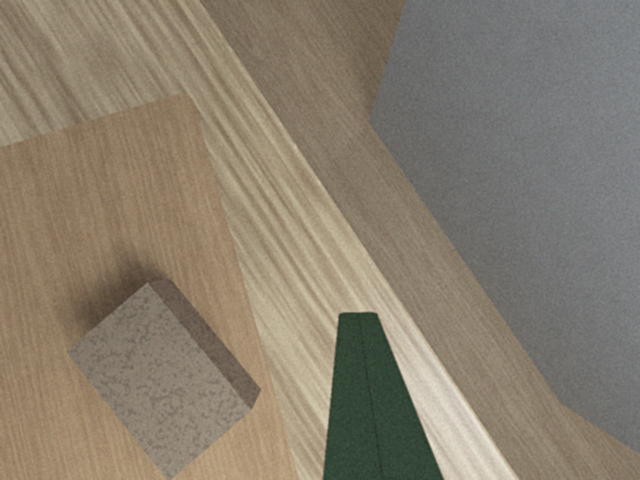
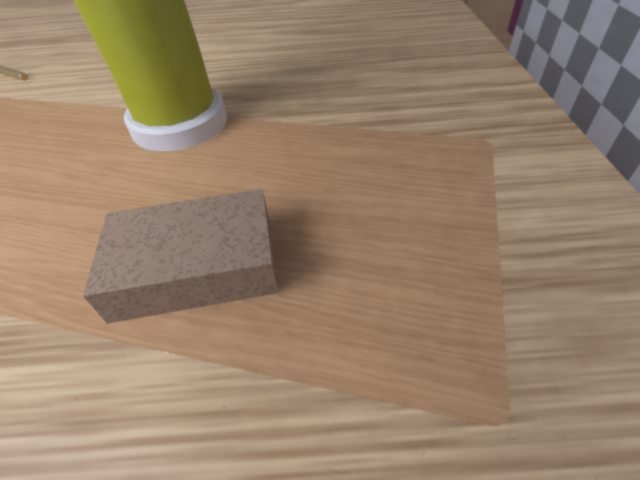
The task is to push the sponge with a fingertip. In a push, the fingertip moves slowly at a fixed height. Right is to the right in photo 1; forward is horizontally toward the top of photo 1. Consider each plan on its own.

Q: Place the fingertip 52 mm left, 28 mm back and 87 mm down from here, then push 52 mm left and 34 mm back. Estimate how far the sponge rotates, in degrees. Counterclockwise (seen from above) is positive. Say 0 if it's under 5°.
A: -27

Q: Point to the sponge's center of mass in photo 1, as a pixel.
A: [169, 371]

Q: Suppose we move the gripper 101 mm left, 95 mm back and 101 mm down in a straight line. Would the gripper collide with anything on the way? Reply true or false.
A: true

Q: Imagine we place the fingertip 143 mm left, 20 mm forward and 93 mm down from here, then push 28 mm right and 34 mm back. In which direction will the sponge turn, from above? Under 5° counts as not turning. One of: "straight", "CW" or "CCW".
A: CW

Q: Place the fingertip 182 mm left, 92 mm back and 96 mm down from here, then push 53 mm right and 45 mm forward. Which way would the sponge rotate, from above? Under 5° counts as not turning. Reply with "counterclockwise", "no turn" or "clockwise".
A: clockwise

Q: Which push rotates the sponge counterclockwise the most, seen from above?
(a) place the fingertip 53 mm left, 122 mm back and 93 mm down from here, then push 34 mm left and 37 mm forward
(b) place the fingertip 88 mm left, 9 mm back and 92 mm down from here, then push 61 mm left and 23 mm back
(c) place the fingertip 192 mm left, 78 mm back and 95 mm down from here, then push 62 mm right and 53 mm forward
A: (b)

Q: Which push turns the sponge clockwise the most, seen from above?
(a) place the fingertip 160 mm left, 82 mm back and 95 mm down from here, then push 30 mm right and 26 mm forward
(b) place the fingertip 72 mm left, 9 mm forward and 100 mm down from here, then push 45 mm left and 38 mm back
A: (a)
